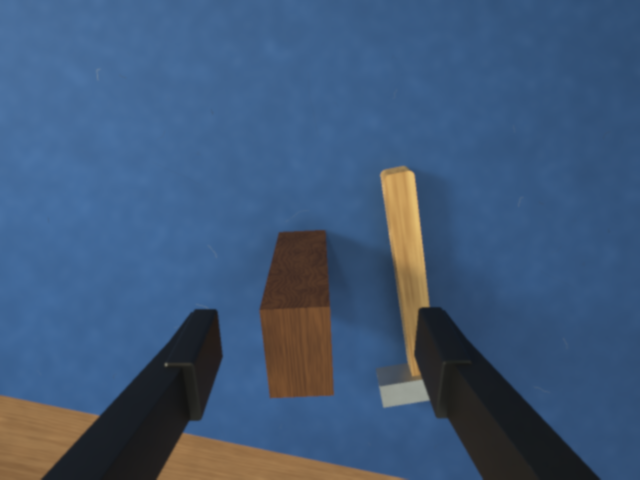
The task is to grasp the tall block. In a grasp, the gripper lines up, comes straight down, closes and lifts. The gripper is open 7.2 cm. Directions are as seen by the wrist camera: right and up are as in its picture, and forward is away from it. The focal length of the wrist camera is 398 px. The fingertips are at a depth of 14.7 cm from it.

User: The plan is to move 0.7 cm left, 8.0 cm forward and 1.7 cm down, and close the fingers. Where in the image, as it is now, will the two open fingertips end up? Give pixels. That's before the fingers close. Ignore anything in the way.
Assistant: (243, 331) and (369, 330)

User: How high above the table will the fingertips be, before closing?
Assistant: 8.2 cm

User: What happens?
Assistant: It's held firmly, and lifts cleanly.

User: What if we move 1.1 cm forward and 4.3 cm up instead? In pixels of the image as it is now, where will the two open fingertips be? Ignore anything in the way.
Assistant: (227, 219) and (409, 218)

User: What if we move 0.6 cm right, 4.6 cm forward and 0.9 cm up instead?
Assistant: (256, 293) and (405, 292)

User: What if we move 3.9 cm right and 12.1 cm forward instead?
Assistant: (324, 291) and (430, 290)

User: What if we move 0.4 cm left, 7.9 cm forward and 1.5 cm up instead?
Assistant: (248, 275) and (374, 274)
